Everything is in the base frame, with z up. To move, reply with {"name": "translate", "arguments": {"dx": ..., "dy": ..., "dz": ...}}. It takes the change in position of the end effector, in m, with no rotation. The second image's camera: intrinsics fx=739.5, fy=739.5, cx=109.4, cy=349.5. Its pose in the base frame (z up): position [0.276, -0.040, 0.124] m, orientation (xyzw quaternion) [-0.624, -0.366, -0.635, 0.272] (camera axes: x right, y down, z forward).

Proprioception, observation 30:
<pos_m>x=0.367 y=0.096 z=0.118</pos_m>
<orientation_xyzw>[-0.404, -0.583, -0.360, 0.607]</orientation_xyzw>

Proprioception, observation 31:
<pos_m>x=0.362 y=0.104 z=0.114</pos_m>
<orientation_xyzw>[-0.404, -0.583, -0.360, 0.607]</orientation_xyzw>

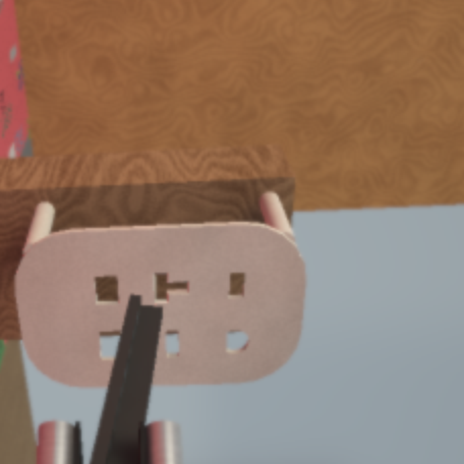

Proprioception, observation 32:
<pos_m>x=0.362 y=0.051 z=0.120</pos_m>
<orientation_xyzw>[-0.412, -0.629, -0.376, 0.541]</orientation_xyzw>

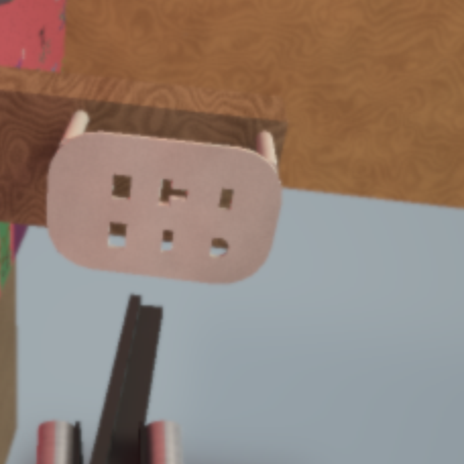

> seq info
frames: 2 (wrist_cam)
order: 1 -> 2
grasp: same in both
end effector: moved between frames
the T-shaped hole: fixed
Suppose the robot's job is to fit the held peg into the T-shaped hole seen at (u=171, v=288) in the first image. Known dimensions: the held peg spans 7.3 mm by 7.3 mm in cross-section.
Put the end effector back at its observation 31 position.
{"name": "translate", "arguments": {"dx": 0.000, "dy": 0.053, "dz": -0.006}}

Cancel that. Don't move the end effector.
{"name": "translate", "arguments": {"dx": 0.000, "dy": 0.000, "dz": 0.000}}
